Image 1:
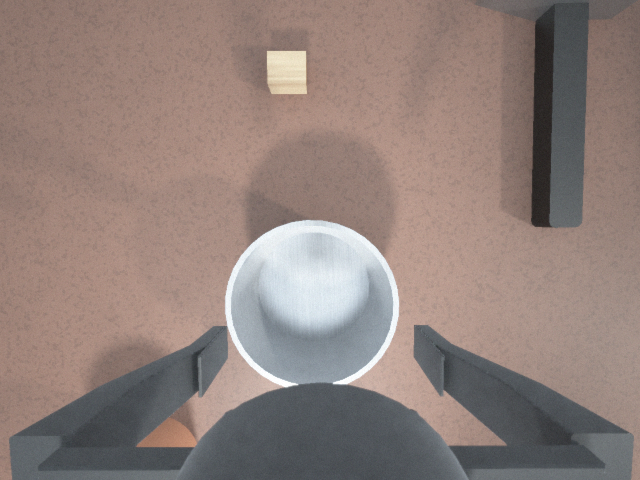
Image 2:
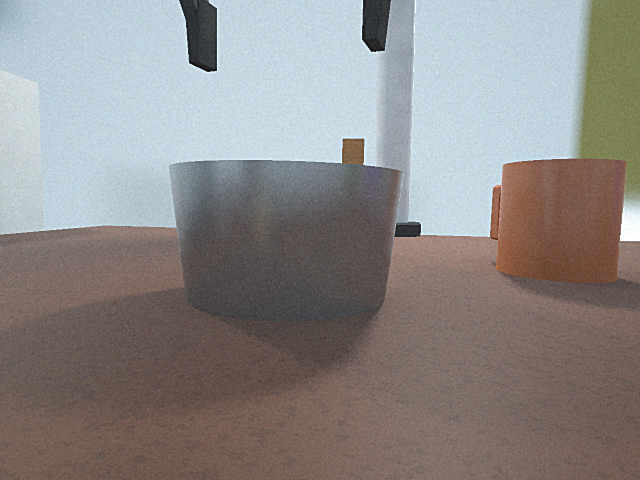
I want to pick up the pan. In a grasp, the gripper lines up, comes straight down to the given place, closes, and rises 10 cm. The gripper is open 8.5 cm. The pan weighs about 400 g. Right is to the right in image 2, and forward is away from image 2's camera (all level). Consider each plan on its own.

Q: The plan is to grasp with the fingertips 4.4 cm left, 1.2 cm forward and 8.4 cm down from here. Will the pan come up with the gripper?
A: Yes.

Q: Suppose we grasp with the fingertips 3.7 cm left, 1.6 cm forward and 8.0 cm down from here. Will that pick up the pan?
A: Yes

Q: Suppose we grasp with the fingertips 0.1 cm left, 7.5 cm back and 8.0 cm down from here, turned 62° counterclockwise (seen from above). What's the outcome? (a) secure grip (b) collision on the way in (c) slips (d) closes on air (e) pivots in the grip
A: b

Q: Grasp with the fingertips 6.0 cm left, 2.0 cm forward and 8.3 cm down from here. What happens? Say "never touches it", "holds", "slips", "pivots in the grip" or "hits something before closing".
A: holds

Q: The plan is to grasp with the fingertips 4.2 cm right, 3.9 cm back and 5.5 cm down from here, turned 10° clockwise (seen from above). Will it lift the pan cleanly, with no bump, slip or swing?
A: No

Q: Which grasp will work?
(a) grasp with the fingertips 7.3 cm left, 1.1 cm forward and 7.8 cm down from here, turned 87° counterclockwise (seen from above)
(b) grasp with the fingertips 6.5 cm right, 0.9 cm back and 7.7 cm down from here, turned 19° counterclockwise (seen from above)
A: (b)
